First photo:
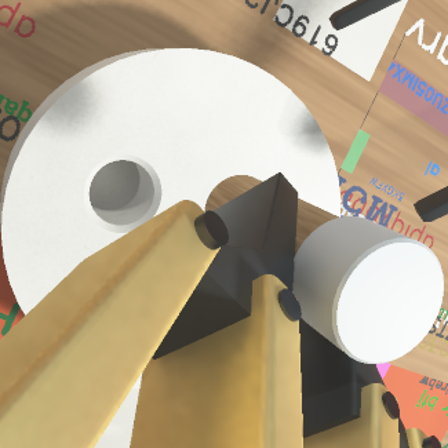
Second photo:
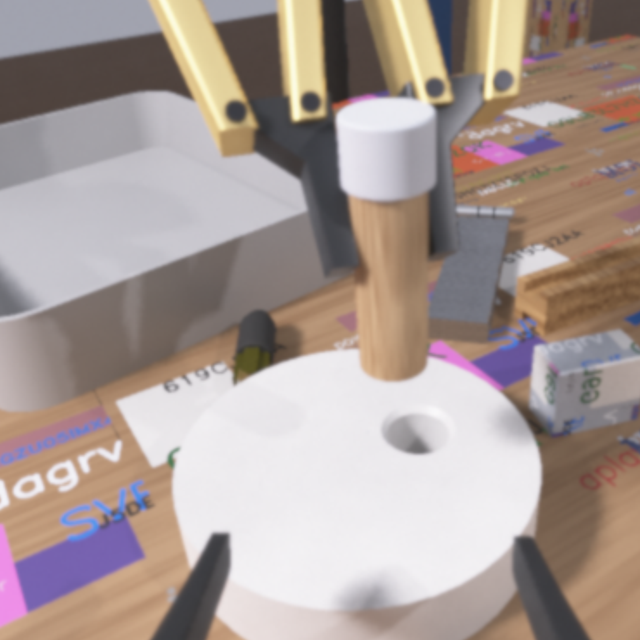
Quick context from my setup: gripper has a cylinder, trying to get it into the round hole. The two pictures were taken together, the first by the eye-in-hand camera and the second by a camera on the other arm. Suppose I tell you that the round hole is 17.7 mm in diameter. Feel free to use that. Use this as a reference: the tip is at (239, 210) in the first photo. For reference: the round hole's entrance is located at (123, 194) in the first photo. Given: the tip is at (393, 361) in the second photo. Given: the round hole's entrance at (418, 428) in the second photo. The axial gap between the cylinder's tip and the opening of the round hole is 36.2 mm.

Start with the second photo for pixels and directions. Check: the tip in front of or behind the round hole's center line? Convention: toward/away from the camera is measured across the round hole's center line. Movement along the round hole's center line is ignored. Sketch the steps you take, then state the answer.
The second photo: tip at (393, 361), round hole at (418, 428)
The first photo: tip at (239, 210), round hole at (123, 194)
Let g be the gap along the axis, d the offset away from the second photo's camera, and s the offset to the right in the second photo
s ≈ -5.9 mm
In the second photo it looks 15.6 mm out along the axis: 0.75 g + 0.66 d + 0.01 s = 15.6
In the first photo it looks 15.6 mm across the axis (right is positive): -0.97 d + 0.25 s = 15.6
Solving: g = 36.4 mm, d = -17.6 mm
Answer: In front

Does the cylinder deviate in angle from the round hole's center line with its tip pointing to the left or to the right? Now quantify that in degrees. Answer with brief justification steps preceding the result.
Tip at (393, 361)
50 mm back along its center line: (387, 157)
If it were straight, that would be at (387, 157)
The difference has a component of 0.0 px to the right
At about 5.04 px/mm, that's 0.0 / 5.04 = 0.0 mm
Its tail end leans asin(0.0 / 50) = 0° that way
Answer: 0°
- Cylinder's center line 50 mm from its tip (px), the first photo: (359, 284)
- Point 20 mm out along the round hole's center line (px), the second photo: (417, 371)
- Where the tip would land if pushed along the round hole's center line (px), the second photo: (396, 474)
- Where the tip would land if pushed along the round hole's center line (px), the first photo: (190, 180)

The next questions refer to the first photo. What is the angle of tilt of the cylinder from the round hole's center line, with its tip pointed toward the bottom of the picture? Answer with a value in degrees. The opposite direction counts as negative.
0

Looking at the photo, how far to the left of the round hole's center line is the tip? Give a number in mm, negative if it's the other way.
-18.4

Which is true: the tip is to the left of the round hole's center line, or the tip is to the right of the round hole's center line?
Right

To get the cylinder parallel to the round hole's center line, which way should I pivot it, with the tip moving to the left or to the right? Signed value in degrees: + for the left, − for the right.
0
